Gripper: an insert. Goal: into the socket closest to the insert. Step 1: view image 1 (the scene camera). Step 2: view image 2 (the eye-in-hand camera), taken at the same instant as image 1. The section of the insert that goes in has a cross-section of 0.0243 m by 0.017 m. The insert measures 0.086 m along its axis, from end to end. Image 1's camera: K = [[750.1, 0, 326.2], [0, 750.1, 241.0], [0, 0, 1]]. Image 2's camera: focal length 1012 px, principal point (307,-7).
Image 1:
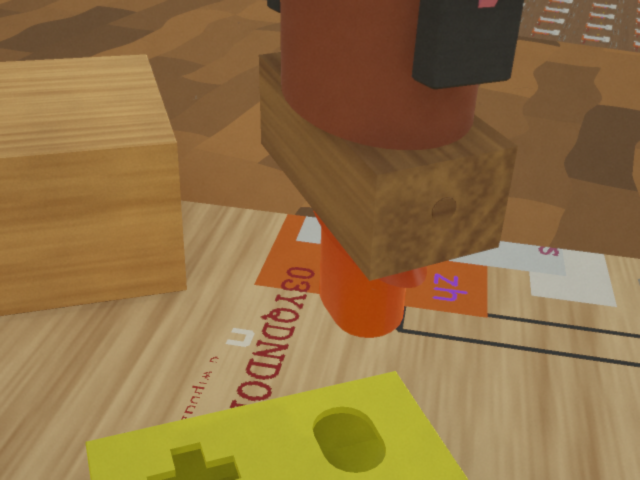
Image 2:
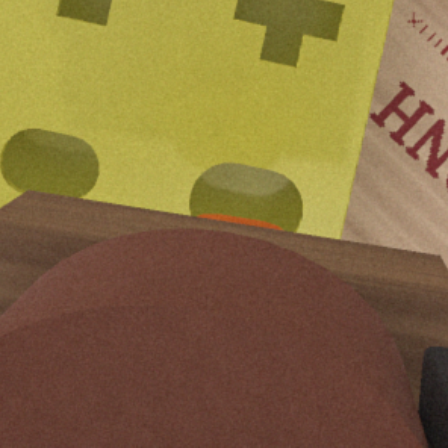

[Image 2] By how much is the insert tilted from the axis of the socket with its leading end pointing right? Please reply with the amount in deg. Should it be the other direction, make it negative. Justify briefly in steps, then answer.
Leading end at (233,265)
50 mm back along its center line: (206,367)
If it were straight, that would be at (223,385)
The difference has a component of 16.9 px left
At about 8.23 px/mm, that's 16.9 / 8.23 = 2.1 mm
Its tail end leans asin(2.1 / 50) = 2° that way, so its leading end points right
=> 2
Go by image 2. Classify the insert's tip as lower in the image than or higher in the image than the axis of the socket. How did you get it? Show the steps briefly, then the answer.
Leading end at (233,265), socket at (246,206)
Gap along the axis ≈ 46.4 mm
Pushed straight in, it lands at (238,202)
Its miss has a component of 4.1 px toward the top of the picture
Scale that way ≈ 4.58 px/mm
Offset = 4.1 / 4.58 = 0.9 mm
=> Higher
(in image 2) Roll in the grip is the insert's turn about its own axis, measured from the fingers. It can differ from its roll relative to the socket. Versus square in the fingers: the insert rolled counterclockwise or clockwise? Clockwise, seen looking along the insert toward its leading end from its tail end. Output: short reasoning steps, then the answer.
Across its leading end, its midline runs from (167,254) to (299,275)
Square in the fingers, that would run from (167,260) to (299,270)
So it's rolled about 5° clockwise
=> Clockwise
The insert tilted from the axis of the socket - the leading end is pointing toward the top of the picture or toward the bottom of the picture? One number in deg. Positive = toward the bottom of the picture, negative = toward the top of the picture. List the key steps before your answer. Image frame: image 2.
Leading end at (233,265)
50 mm back along its center line: (206,367)
If it were straight, that would be at (223,385)
The difference has a component of 18.7 px toward the top of the picture
At about 8.12 px/mm, that's 18.7 / 8.12 = 2.3 mm
Its tail end leans asin(2.3 / 50) = 3° that way, so its leading end points toward the bottom of the picture
=> 3
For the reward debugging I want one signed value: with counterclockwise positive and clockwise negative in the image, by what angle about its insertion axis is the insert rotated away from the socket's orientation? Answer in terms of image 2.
3°
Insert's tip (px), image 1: (360,306)
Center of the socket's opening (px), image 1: (348,438)
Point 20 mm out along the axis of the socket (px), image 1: (353,383)
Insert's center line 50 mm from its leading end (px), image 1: (372,118)
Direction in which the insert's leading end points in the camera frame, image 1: [-0.02, 0.82, 0.57]
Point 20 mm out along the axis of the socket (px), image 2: (245,230)
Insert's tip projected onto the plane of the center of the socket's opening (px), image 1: (349,443)
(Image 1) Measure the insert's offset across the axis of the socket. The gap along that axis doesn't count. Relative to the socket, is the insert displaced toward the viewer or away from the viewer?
Toward the viewer
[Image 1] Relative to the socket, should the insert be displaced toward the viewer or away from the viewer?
Away from the viewer
